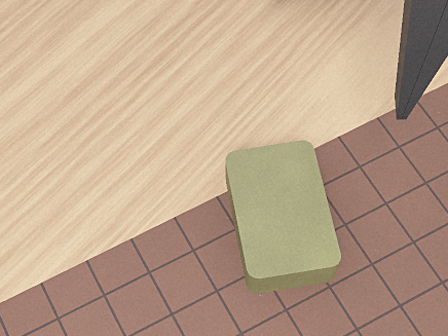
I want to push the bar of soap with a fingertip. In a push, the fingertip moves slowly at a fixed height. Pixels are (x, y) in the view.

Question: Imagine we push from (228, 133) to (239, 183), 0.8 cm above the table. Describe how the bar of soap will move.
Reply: It slides, and turns counterclockwise by about 10° (seen from above).
